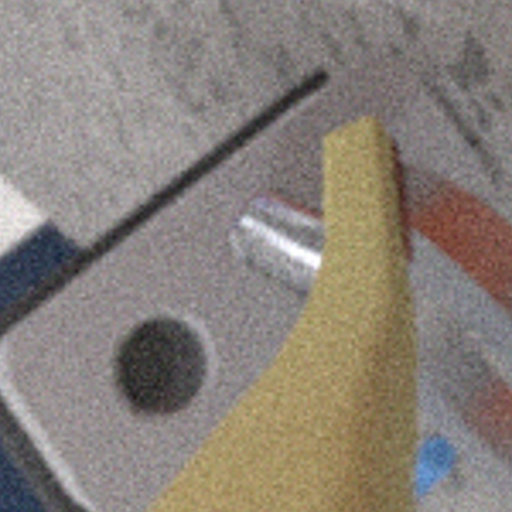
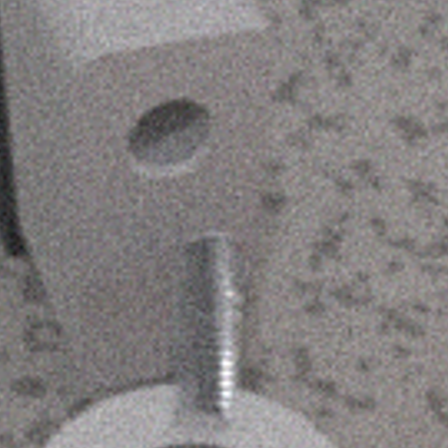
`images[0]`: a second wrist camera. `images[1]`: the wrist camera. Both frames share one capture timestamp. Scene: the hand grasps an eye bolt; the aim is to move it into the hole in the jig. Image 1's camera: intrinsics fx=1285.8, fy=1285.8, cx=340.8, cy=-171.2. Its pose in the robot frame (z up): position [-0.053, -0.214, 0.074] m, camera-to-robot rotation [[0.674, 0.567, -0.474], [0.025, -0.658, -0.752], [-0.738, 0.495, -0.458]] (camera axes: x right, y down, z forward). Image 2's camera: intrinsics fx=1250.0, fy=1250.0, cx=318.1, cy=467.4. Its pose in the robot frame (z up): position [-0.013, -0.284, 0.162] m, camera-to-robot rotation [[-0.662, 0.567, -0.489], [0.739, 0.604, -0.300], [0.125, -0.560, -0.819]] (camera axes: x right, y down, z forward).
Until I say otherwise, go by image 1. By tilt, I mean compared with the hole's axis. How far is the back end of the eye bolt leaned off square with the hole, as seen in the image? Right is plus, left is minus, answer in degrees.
14°

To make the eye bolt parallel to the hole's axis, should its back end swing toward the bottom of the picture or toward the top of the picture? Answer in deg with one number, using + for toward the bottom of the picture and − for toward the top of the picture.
-20

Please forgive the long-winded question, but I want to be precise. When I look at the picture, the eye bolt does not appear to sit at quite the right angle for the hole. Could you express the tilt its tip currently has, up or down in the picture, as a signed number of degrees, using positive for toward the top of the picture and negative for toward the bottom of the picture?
+20°

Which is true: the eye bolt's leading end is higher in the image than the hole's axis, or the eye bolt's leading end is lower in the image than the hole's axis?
Higher

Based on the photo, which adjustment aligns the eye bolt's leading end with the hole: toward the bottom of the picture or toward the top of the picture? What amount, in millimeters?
Down, 16 mm
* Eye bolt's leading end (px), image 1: (266, 227)
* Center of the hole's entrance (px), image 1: (164, 364)
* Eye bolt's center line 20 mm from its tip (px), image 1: (348, 275)
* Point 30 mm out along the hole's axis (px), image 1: (217, 363)
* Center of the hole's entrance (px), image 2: (172, 139)
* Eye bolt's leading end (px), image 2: (214, 255)
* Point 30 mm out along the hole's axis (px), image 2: (261, 307)
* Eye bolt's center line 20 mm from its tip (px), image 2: (206, 364)
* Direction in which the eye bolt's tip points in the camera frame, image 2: [0.00, -0.81, 0.58]
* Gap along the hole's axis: 4 mm
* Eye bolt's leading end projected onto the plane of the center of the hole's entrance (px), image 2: (202, 233)
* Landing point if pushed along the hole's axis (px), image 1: (257, 230)
